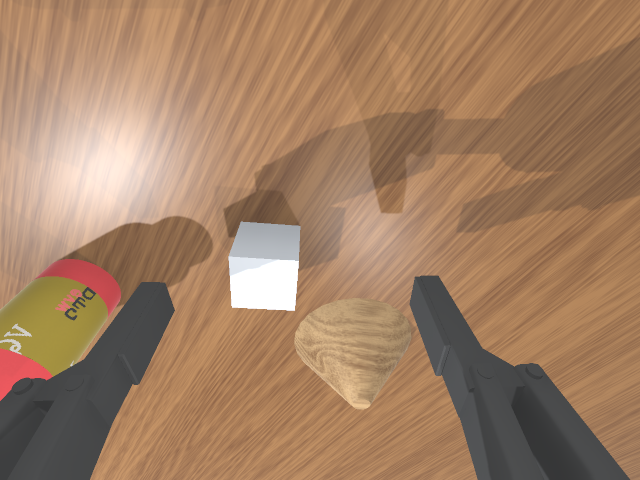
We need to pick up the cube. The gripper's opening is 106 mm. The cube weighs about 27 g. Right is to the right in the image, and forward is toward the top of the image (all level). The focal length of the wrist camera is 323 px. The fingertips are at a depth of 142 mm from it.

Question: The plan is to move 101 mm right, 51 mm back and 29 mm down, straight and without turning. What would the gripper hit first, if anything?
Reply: The cube

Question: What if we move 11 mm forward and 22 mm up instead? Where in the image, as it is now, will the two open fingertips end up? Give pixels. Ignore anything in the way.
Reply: (141, 314) and (432, 306)

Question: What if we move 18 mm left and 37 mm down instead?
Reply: (161, 248) and (360, 244)

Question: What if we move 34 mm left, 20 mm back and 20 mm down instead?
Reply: (129, 300) and (332, 295)

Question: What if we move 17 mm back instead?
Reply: (180, 323) and (407, 317)

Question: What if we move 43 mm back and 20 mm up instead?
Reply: (178, 396) and (408, 389)

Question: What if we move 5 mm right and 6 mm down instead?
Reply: (185, 287) and (418, 281)

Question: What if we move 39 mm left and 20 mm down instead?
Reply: (103, 269) and (322, 264)

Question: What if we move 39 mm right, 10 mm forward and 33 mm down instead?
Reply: (266, 235) and (472, 231)
